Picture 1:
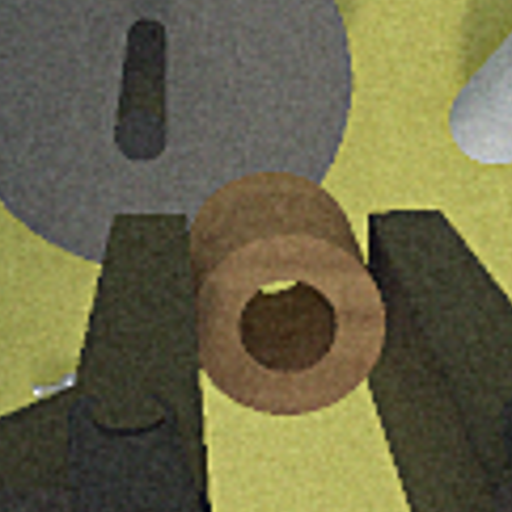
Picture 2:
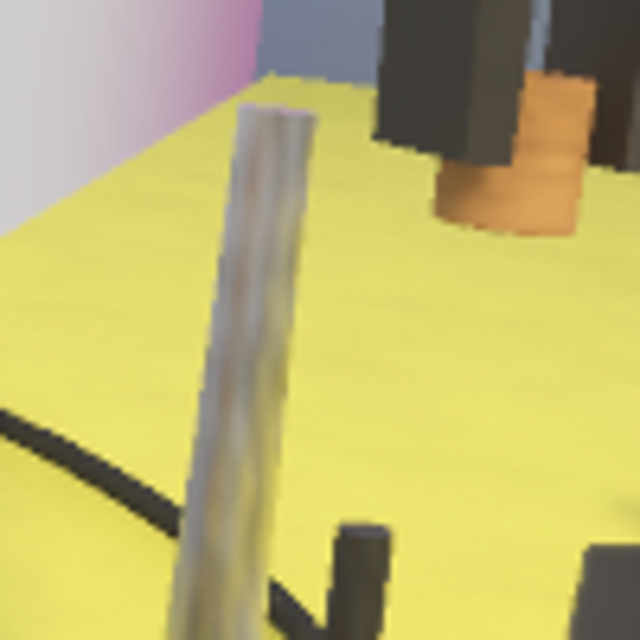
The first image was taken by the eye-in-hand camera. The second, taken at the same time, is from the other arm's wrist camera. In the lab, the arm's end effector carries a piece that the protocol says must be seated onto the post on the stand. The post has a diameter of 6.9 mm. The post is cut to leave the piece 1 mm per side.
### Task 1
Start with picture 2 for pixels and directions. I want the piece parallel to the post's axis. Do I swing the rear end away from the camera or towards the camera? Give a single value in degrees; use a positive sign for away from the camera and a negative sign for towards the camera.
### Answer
0
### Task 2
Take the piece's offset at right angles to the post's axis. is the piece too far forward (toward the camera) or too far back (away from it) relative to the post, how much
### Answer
too far back, 7.7 mm
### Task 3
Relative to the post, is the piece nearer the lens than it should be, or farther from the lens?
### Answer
Farther
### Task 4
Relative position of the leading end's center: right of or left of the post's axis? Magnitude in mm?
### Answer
Right, 11.5 mm
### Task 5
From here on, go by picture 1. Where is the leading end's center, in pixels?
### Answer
(270, 250)
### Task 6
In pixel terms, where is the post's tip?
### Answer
(141, 136)
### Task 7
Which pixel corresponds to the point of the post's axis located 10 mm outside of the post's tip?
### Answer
(139, 160)
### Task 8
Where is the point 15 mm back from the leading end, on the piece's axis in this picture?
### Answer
(284, 311)
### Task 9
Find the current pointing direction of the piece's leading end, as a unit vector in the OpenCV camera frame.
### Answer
[0.00, -0.18, 0.98]
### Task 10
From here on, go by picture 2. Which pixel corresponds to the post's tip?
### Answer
(365, 529)
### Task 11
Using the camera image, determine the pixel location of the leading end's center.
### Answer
(503, 225)
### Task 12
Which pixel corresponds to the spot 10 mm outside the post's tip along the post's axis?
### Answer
(376, 445)
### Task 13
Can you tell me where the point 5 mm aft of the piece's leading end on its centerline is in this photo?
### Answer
(509, 183)
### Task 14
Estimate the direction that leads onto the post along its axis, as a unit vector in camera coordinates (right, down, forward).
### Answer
[-0.13, 0.99, 0.08]
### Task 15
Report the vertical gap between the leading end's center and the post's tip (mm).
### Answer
36.2 mm
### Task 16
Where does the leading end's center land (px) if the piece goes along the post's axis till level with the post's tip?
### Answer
(464, 524)
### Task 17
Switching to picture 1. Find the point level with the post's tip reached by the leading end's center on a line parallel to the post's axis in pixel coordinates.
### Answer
(249, 145)
